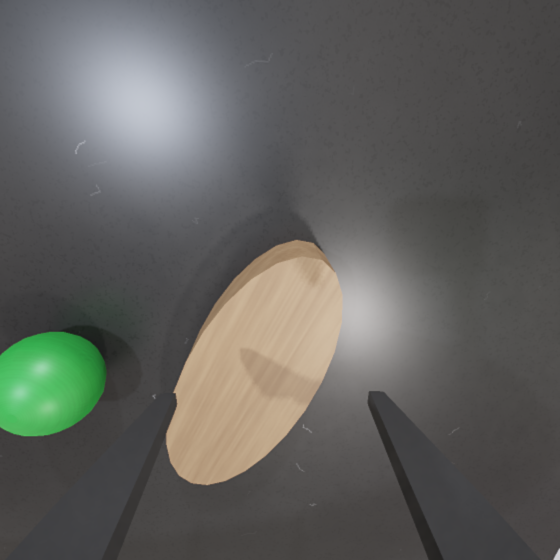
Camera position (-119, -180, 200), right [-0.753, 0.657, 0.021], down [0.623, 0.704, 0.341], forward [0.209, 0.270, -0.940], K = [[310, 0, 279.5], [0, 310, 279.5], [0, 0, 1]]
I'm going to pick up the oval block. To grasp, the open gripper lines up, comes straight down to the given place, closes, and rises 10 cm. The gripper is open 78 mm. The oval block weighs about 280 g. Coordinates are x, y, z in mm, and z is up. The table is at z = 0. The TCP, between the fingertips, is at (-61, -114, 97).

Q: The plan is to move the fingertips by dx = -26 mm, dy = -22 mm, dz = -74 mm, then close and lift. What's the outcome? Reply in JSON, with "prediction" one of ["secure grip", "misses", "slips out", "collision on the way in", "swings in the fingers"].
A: {"prediction": "slips out"}
